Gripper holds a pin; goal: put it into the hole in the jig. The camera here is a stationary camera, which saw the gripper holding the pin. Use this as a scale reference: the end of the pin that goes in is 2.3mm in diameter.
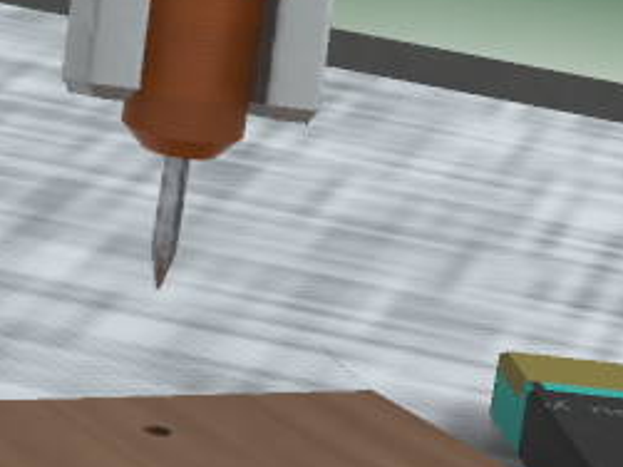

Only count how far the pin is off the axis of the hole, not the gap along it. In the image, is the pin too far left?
Yes
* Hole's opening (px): (156, 430)
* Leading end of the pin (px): (157, 289)
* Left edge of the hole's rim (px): (141, 428)
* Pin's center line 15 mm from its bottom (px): (183, 122)
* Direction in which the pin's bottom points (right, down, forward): [-0.15, 0.98, 0.14]
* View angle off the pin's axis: 75°
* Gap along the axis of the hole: 12.4 mm
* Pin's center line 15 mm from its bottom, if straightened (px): (183, 122)
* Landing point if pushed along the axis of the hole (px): (136, 425)
